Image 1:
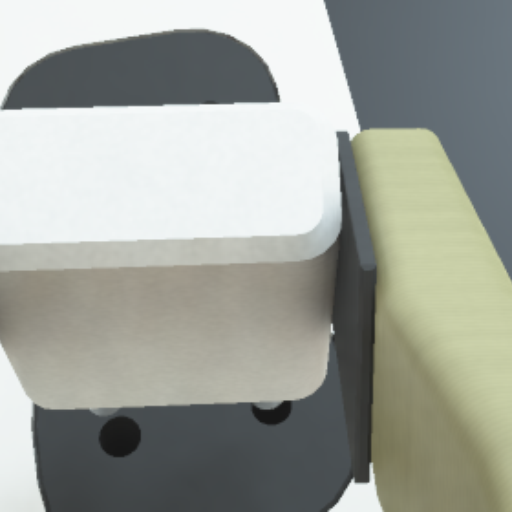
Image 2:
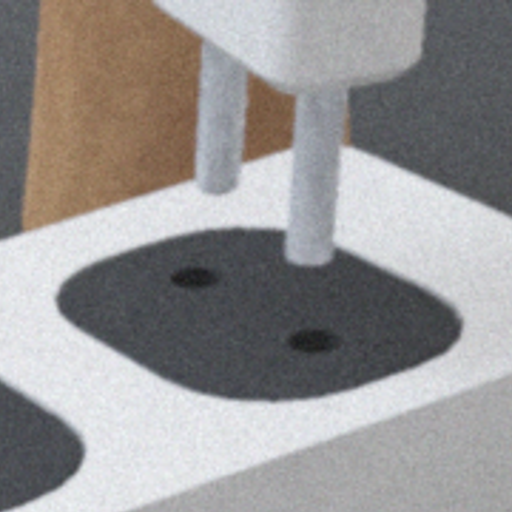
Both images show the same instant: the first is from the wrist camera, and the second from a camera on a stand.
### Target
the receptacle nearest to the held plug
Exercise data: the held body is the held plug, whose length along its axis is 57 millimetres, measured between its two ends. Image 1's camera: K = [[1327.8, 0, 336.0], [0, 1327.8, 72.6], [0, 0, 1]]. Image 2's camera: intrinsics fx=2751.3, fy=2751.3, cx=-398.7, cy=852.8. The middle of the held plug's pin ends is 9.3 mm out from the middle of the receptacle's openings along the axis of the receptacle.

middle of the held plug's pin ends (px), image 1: (186, 396)
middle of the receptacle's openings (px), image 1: (196, 420)
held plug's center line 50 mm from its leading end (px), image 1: (153, 212)
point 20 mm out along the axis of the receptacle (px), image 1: (190, 360)
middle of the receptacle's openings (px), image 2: (253, 308)
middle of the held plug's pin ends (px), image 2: (261, 223)
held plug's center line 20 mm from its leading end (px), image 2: (275, 19)
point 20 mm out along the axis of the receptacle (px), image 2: (259, 113)
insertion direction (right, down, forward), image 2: [0.11, 0.81, 0.58]
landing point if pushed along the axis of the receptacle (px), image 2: (259, 311)
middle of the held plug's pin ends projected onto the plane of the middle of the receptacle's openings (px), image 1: (189, 422)
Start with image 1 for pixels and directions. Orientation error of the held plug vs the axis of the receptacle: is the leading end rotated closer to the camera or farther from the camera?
farther
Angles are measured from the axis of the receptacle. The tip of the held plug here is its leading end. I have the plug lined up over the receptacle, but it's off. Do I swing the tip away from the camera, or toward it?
Toward the camera.
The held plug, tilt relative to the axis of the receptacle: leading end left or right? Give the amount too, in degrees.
right, 1 degree
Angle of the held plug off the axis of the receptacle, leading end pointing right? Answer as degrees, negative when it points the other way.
1
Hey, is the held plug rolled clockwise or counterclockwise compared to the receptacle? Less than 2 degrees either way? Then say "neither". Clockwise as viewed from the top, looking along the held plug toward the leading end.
clockwise
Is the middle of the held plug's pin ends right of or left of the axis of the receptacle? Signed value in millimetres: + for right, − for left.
-0.9
